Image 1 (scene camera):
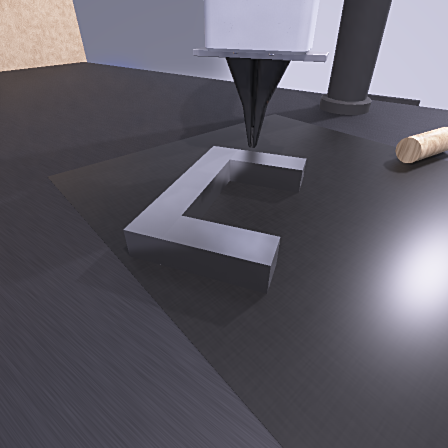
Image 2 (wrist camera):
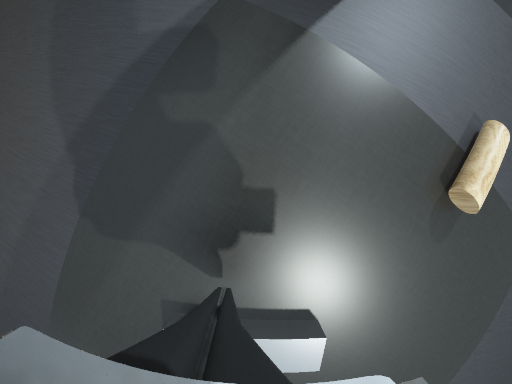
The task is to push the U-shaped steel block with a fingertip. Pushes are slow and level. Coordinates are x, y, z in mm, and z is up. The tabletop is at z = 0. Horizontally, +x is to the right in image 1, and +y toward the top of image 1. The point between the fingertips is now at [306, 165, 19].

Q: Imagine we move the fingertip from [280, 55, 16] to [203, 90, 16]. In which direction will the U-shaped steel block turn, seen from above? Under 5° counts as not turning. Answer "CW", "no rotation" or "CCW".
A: no rotation
